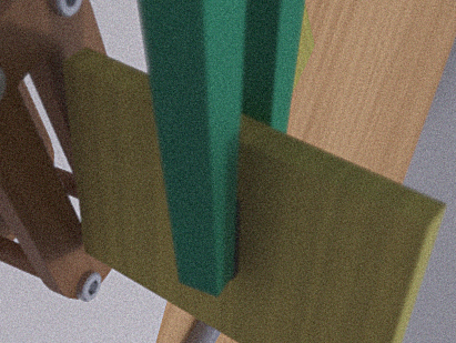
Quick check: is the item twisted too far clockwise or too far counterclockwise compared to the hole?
clockwise
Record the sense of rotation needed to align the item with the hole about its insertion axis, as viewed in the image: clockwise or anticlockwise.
anticlockwise
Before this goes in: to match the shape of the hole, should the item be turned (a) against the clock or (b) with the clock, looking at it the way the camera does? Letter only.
a
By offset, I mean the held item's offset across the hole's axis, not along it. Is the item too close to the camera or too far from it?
Too far
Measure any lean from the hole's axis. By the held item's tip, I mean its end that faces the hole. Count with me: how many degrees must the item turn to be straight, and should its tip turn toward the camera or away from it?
4 degrees, toward the camera.
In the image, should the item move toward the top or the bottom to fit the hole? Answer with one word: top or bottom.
bottom
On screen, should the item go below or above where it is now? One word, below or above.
below
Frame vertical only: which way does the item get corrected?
Toward the bottom
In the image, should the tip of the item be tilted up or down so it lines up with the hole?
down
